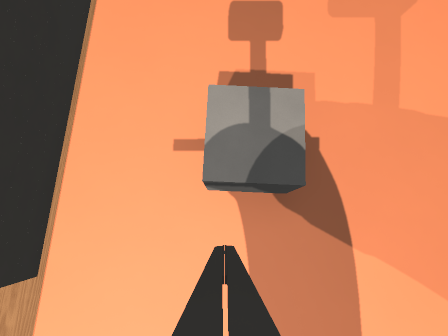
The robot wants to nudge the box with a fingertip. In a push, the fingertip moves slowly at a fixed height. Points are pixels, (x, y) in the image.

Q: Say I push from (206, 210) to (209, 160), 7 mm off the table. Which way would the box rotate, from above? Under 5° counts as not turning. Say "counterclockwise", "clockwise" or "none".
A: clockwise
